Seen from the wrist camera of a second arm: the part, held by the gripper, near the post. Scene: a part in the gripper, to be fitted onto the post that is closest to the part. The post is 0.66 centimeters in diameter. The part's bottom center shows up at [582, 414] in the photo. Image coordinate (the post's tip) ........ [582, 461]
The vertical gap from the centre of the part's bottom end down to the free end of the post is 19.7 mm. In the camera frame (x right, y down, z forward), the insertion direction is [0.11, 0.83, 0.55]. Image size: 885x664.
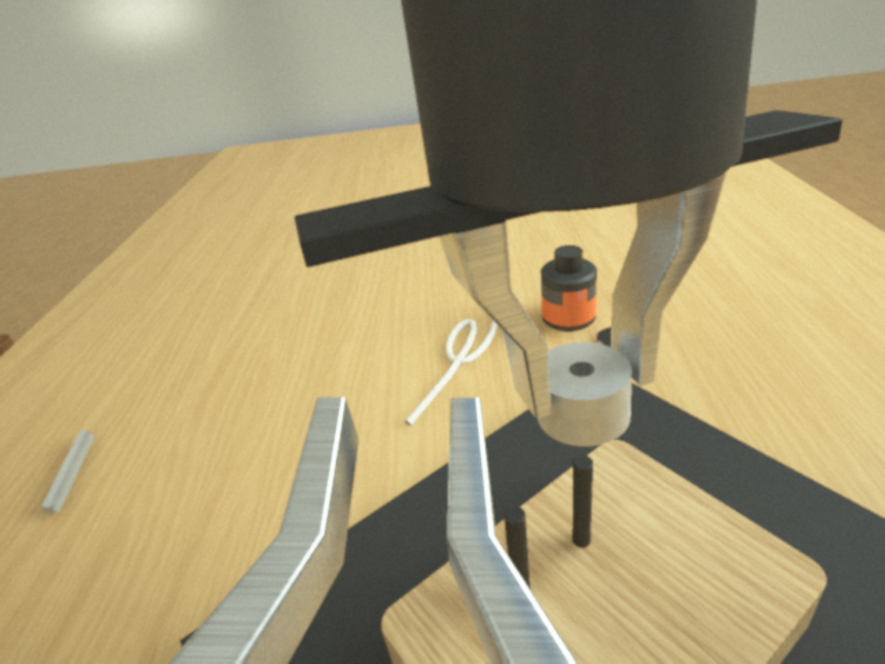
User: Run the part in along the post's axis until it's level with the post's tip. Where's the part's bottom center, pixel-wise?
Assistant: [582, 460]

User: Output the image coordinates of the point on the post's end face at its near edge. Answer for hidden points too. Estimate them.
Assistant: [582, 468]

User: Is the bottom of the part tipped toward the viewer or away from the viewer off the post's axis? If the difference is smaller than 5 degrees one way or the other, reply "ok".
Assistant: ok

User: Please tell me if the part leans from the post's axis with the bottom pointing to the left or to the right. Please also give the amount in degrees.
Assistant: right, 1.8 degrees

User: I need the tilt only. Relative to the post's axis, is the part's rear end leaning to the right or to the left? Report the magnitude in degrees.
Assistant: left, 1.8 degrees

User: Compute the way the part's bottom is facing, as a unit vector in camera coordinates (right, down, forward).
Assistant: [0.14, 0.84, 0.52]

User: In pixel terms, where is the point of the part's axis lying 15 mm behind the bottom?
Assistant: [582, 375]

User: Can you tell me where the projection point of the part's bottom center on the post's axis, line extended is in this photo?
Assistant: [583, 415]

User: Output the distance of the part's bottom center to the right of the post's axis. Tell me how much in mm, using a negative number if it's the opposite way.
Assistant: -0.3

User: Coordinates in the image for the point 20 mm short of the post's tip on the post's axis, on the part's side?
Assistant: [583, 415]

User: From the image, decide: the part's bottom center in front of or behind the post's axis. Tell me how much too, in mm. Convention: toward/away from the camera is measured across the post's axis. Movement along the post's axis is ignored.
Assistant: behind, 0.5 mm

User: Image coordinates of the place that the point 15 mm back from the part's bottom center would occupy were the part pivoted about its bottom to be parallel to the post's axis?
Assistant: [583, 376]

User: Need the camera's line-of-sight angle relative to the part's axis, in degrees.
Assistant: 48.5 degrees
